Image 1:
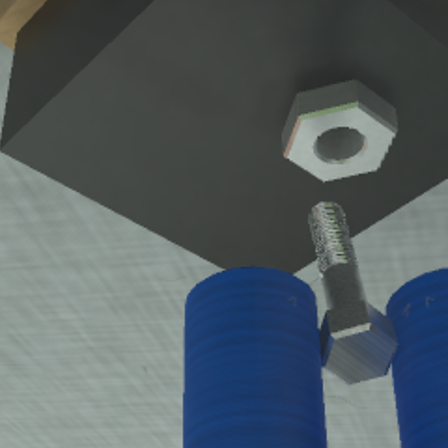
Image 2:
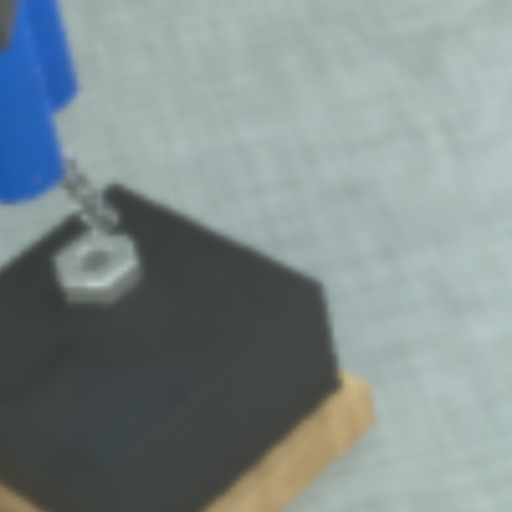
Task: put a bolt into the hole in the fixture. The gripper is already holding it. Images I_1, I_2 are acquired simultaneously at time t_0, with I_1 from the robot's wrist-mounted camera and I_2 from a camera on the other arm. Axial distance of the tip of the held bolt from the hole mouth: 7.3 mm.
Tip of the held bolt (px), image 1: (326, 216)
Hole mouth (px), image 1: (340, 146)
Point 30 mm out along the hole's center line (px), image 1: (364, 381)
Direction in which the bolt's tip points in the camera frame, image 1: [-0.02, -0.56, 0.83]
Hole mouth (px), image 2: (94, 257)
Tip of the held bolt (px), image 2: (106, 224)
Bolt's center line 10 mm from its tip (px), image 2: (68, 175)
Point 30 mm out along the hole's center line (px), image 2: (51, 93)
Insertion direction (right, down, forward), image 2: [0.16, 0.84, 0.52]
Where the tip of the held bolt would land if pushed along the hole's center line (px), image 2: (115, 262)
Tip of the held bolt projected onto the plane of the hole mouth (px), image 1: (321, 166)
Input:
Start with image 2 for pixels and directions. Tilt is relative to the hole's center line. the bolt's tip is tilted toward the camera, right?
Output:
yes
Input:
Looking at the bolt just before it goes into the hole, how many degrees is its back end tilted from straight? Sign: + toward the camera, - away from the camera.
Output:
-7°
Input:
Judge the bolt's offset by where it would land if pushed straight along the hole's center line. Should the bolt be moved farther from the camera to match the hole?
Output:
Yes
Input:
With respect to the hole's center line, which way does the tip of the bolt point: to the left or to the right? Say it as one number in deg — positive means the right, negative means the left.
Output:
20
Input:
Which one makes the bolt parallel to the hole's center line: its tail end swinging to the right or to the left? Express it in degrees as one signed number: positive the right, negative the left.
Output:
20
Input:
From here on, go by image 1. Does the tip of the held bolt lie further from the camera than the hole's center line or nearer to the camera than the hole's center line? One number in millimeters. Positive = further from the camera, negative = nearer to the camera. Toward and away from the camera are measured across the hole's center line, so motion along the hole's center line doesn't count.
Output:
3
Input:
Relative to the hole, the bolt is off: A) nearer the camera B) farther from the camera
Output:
B
